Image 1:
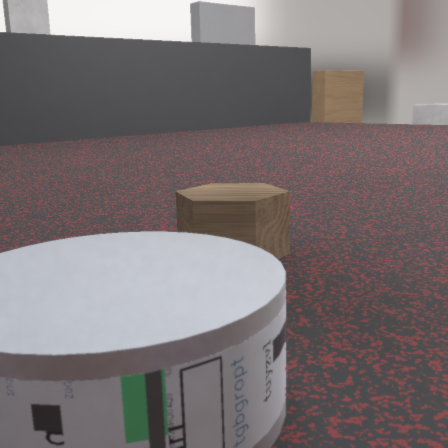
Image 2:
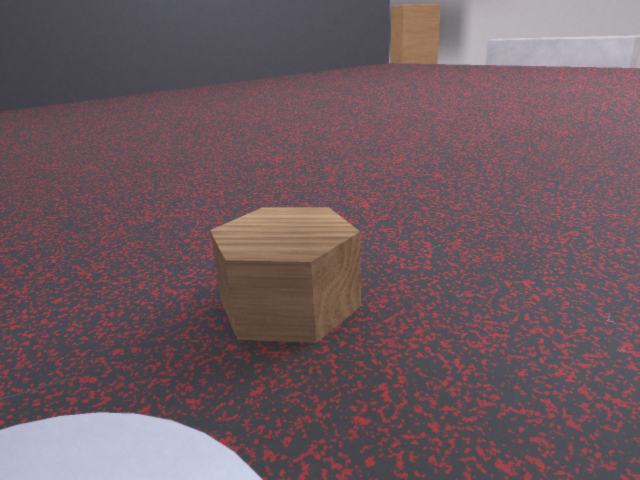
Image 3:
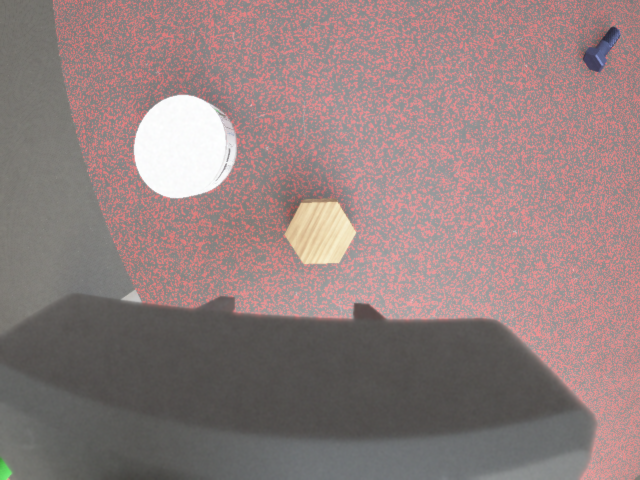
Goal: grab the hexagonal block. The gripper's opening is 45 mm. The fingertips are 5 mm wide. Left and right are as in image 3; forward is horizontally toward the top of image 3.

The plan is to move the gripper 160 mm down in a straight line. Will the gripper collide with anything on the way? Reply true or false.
true
